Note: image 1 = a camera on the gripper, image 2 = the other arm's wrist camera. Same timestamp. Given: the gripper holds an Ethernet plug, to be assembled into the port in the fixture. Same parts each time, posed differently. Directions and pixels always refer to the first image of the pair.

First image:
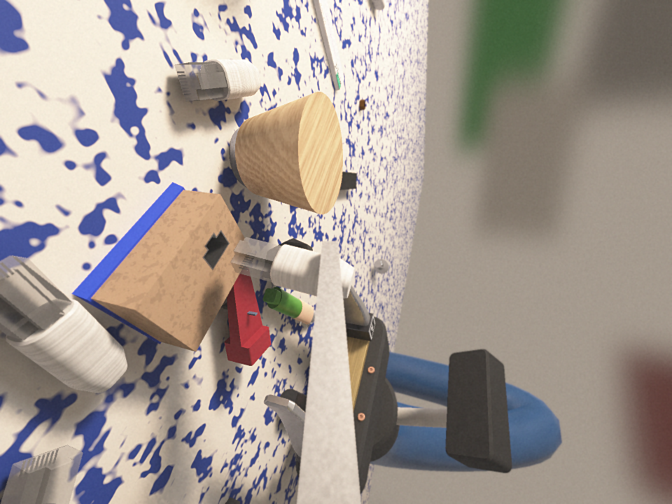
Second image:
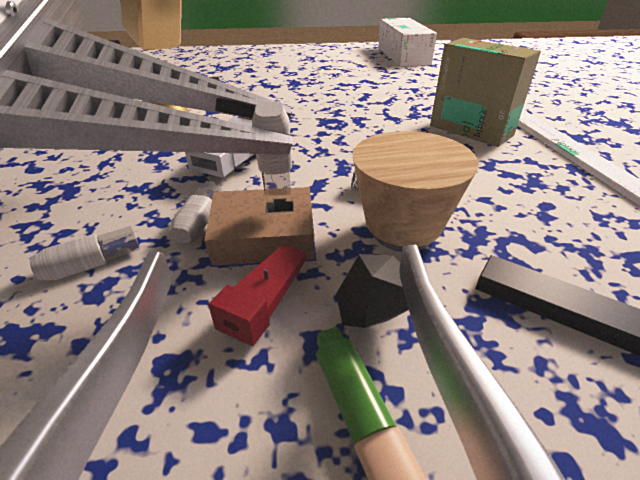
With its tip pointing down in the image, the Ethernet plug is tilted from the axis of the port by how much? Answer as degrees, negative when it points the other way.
-4
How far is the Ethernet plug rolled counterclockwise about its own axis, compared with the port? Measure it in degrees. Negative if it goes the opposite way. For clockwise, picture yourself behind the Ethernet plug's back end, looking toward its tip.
0
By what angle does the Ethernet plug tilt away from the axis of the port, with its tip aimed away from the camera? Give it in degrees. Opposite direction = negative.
-7

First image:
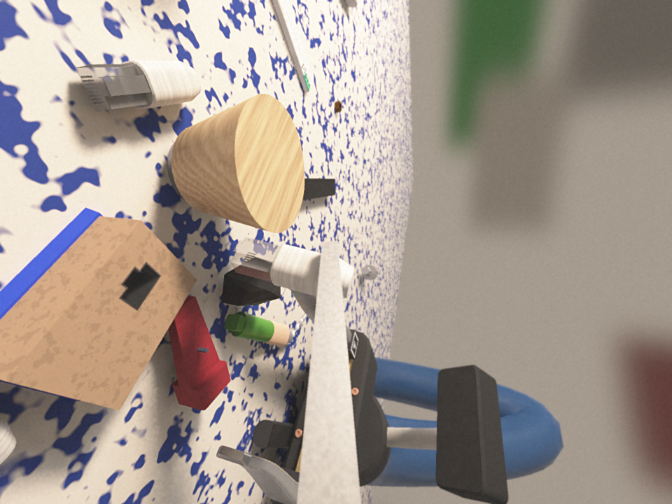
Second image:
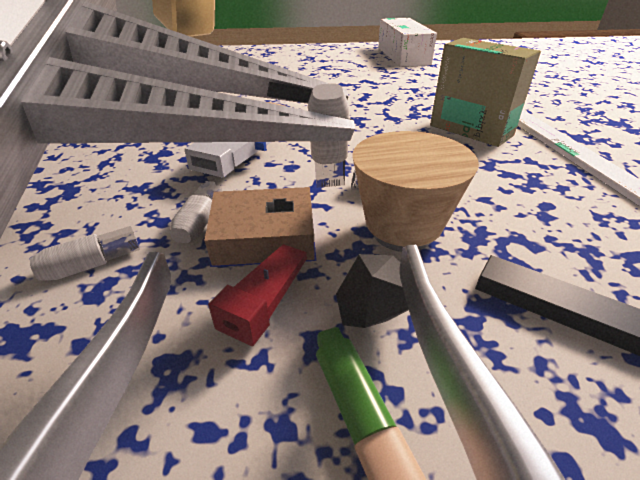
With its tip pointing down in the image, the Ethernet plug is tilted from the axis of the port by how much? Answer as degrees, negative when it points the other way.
-7
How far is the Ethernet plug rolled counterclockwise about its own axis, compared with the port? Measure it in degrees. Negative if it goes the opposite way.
0
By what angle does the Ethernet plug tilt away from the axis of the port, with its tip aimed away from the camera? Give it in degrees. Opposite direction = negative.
-6

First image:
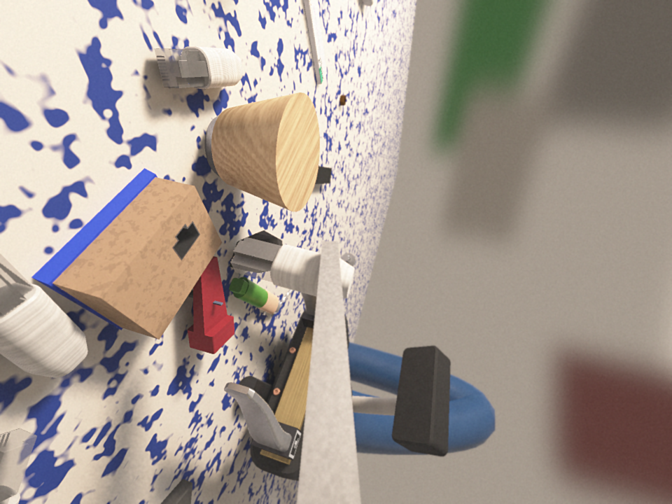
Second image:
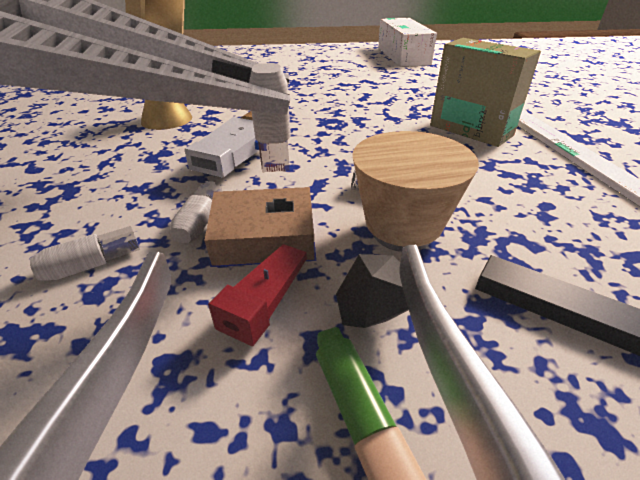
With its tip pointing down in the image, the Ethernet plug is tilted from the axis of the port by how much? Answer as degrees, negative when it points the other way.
0
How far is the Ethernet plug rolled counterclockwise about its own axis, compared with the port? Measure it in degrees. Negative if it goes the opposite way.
0
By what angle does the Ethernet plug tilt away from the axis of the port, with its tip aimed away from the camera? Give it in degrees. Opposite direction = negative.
0

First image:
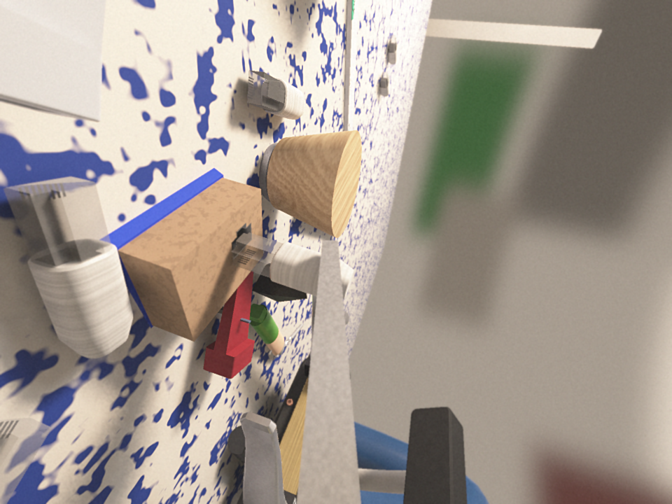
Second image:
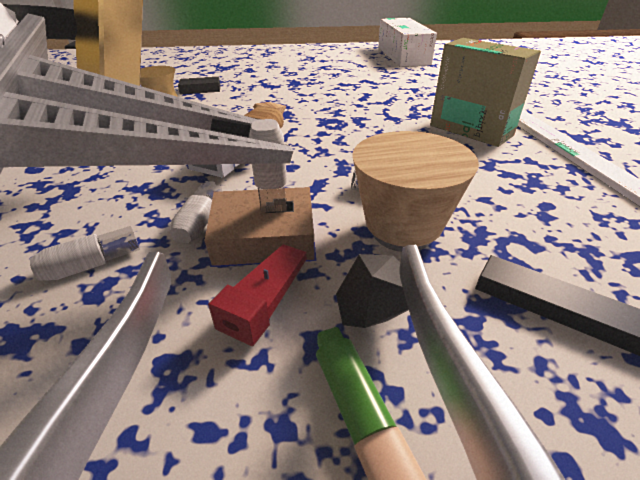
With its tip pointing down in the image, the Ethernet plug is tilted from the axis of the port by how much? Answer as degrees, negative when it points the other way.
0
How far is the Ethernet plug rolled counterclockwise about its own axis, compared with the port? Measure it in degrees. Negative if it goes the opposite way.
2
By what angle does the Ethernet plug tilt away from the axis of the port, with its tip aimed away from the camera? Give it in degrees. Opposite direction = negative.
0
